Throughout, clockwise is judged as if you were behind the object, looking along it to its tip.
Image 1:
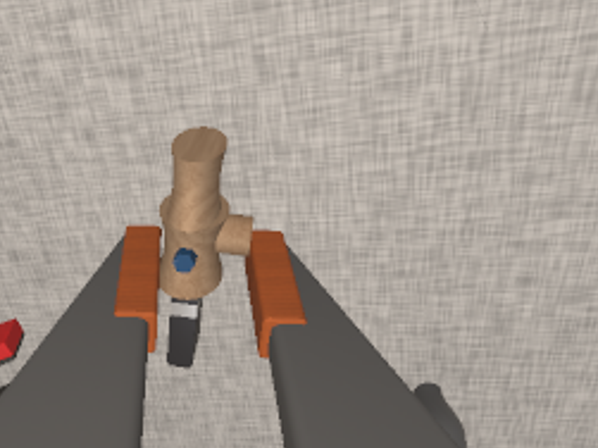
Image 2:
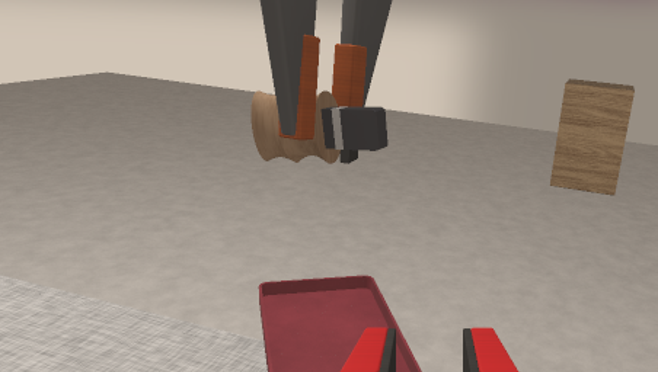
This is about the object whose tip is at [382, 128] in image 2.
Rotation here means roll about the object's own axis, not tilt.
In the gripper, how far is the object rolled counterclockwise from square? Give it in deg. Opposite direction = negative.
-9
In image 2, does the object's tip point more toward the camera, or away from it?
Toward
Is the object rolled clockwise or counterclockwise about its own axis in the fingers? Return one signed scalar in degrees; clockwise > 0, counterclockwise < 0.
9
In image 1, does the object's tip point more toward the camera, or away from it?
Away
